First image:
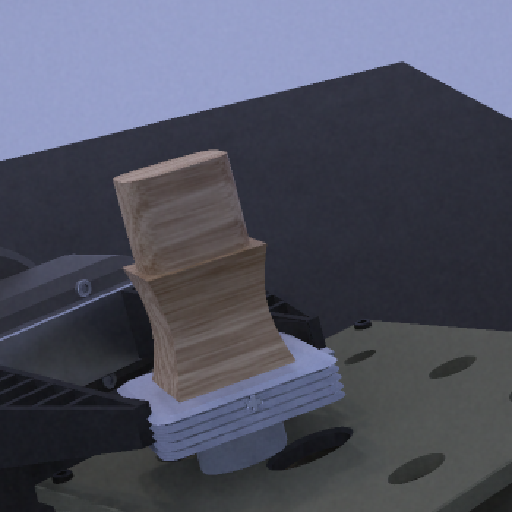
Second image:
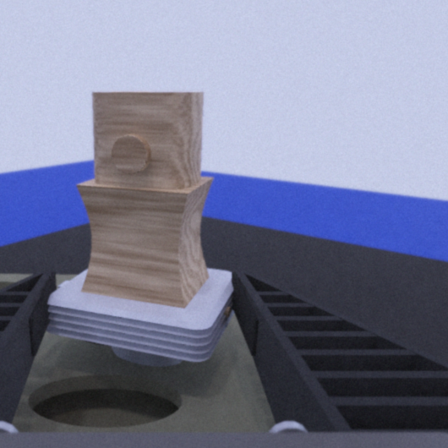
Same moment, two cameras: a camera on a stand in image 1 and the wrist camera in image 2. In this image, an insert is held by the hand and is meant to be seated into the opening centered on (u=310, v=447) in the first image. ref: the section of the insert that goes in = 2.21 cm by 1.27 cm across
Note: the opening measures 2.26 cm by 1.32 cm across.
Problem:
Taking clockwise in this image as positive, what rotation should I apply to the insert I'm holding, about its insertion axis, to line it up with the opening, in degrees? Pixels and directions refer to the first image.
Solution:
-20°

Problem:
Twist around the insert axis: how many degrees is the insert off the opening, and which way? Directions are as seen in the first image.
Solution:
20°, clockwise

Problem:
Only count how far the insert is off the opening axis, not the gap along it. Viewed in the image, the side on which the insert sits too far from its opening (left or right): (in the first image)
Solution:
Left

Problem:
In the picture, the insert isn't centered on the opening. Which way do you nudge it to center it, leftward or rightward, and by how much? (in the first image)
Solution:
Rightward, 15.4 mm

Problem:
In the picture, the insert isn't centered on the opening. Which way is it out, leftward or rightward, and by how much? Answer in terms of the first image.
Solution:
Leftward, 15.4 mm

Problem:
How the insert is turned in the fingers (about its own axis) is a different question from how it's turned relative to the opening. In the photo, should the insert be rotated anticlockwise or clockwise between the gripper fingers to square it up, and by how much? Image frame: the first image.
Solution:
It should be rotated 22° anticlockwise between the fingers.

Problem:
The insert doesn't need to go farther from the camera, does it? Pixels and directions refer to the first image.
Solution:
No, it doesn't.

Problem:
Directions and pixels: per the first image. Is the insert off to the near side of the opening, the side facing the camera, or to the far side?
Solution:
far

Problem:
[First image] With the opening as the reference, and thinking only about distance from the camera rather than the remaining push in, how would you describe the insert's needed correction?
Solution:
Closer to the camera
